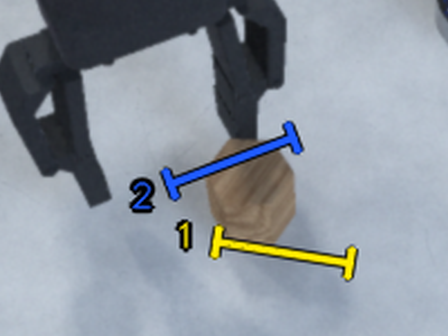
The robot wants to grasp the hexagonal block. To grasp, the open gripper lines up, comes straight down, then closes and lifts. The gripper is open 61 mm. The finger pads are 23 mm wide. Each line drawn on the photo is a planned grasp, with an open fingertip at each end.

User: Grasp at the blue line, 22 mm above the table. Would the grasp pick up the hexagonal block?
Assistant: Yes
